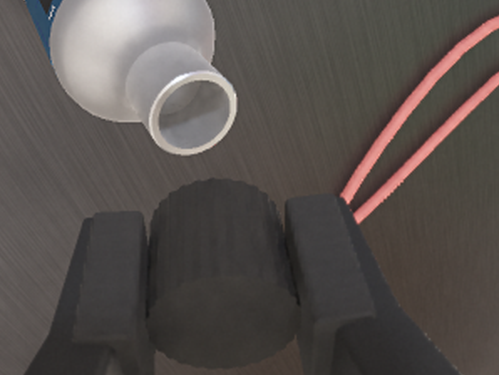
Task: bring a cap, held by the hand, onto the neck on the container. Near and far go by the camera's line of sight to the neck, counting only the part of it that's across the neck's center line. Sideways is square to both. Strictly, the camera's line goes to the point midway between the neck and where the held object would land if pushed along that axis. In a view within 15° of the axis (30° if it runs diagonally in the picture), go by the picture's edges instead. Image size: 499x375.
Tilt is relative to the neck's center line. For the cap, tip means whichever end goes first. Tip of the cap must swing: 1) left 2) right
1
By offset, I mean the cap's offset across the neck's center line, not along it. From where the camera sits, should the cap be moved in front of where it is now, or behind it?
in front
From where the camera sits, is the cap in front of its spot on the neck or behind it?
behind
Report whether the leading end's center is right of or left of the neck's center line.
left
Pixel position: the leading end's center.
(215, 229)
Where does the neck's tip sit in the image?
(195, 115)
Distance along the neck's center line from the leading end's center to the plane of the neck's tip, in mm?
21.6 mm
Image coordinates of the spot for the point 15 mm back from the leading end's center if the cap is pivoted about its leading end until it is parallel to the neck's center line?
(254, 281)
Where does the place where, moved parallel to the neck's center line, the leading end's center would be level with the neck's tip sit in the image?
(172, 167)
